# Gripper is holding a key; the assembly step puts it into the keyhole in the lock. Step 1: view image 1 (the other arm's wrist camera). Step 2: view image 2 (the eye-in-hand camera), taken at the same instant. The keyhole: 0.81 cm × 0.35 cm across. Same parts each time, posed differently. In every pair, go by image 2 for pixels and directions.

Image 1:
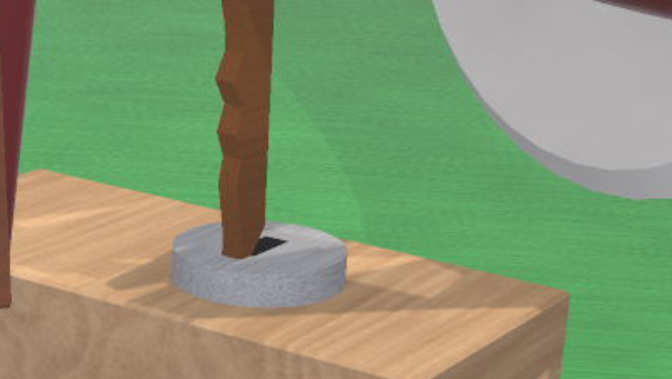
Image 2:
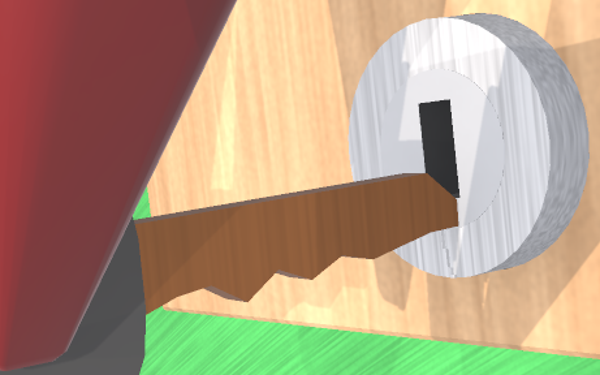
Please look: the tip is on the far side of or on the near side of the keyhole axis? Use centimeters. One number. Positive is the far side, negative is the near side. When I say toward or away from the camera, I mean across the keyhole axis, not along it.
0.04

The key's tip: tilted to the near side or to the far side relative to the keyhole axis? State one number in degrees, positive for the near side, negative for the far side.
0

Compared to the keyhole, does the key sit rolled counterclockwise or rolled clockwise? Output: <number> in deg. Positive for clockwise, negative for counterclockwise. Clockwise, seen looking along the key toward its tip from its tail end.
2
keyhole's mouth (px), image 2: (439, 149)
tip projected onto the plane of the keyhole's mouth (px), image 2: (446, 212)

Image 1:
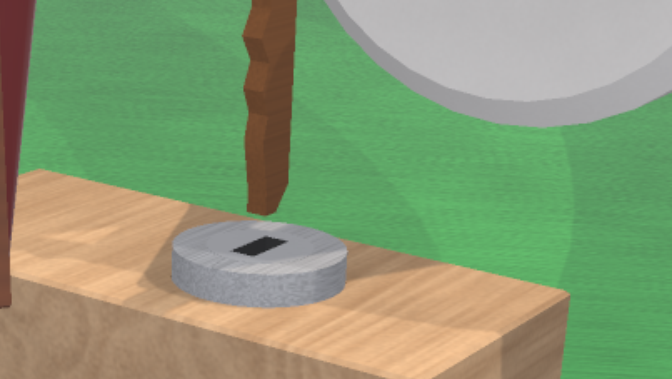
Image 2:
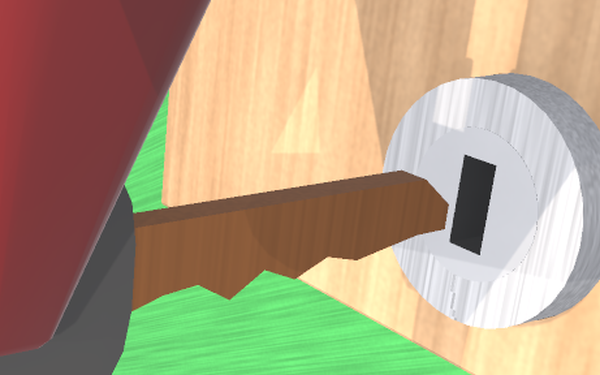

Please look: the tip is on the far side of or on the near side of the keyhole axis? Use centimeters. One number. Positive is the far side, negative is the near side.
0.00

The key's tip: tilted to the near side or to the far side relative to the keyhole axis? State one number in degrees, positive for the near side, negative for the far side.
0

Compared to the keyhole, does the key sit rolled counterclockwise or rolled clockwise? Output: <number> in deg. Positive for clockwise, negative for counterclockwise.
0
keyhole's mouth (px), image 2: (472, 204)
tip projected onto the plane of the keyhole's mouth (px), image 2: (472, 204)

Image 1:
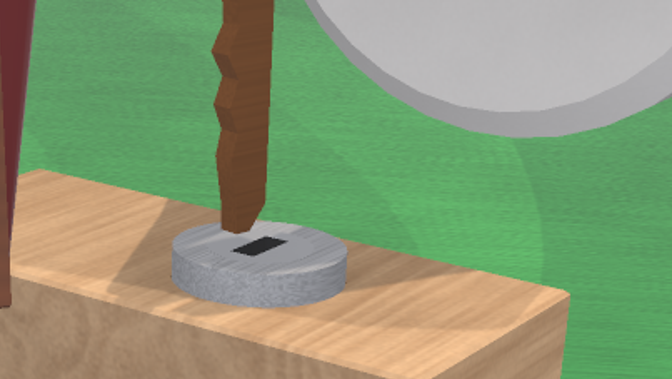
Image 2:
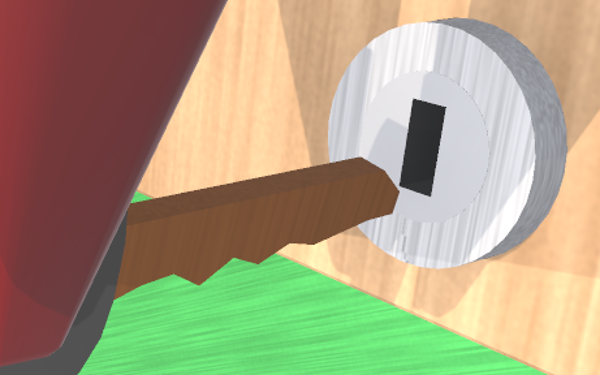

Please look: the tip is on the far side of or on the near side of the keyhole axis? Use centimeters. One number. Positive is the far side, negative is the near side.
0.26

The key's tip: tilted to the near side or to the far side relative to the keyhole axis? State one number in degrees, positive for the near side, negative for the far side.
0

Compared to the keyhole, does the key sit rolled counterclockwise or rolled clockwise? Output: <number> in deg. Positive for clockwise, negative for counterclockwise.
11
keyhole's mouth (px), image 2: (422, 147)
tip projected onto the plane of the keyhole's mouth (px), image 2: (406, 190)

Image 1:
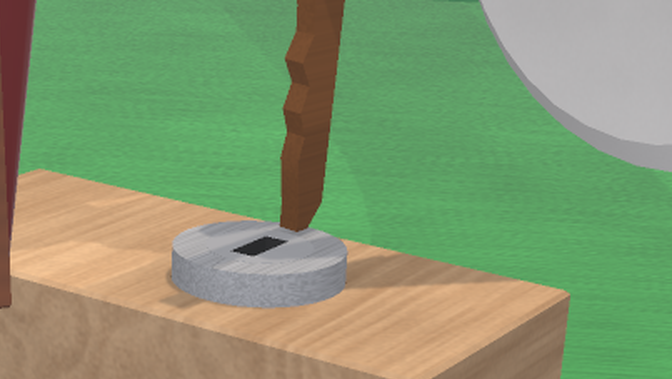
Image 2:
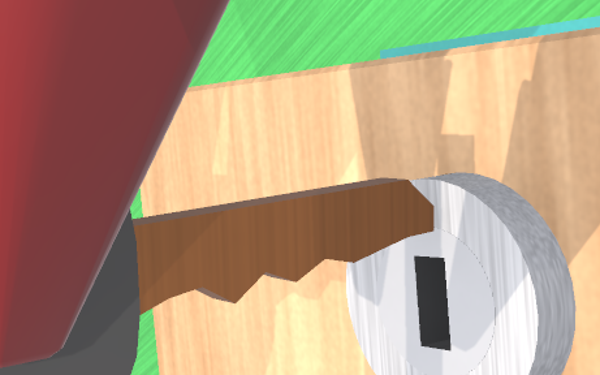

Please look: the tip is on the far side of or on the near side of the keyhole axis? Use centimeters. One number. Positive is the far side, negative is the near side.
-0.15

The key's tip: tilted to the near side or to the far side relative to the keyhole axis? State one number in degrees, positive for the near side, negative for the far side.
-3

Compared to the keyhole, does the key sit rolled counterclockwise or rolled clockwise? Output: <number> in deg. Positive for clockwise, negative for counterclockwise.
5
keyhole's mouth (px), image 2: (432, 302)
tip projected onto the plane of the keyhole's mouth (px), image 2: (426, 215)

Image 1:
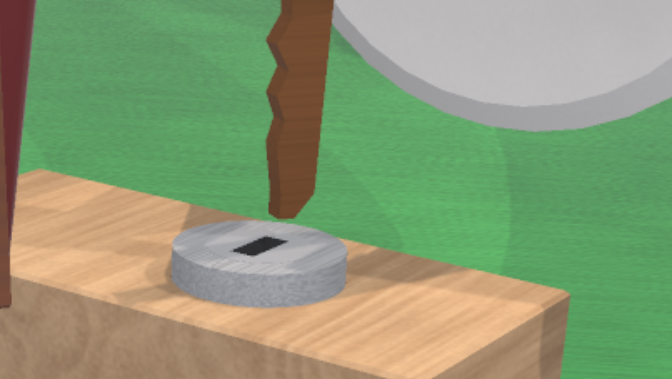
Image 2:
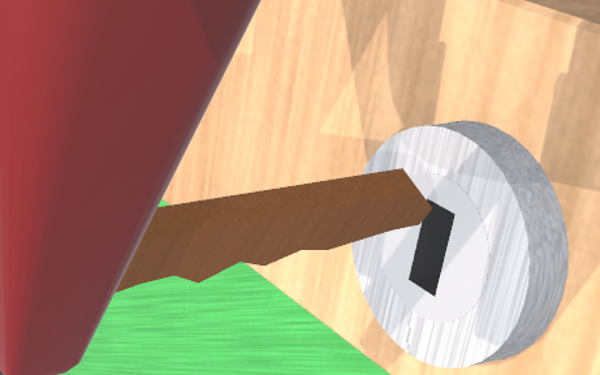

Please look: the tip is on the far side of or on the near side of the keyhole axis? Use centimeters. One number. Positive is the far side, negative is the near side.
-0.23

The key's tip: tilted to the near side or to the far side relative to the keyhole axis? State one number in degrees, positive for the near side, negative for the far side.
-3

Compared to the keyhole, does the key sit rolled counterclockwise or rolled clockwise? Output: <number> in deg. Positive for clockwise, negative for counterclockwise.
26
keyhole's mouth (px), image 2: (431, 247)
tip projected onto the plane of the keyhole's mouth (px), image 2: (442, 200)

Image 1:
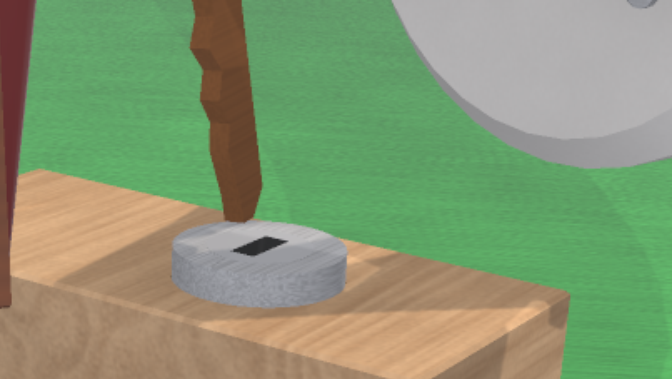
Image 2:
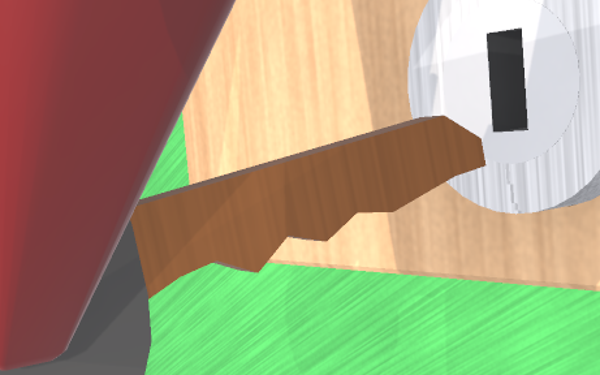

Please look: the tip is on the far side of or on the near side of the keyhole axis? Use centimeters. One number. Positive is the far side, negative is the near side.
0.00

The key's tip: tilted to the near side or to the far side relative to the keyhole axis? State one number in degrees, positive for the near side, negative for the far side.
6

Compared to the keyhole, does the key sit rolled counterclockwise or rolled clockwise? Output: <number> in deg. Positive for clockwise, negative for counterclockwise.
0
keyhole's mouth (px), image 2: (507, 81)
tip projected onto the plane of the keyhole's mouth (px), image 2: (514, 145)
